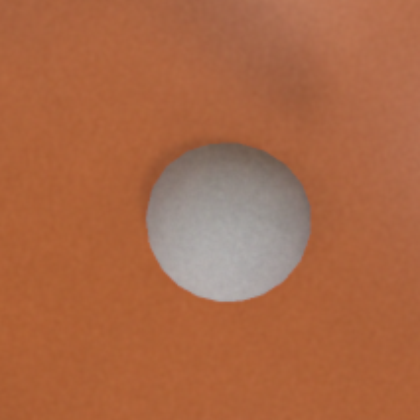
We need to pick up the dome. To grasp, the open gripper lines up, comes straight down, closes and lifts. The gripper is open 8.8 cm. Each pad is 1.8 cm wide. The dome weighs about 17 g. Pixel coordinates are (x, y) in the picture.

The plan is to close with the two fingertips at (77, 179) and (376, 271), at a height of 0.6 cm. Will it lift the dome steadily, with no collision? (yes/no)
yes
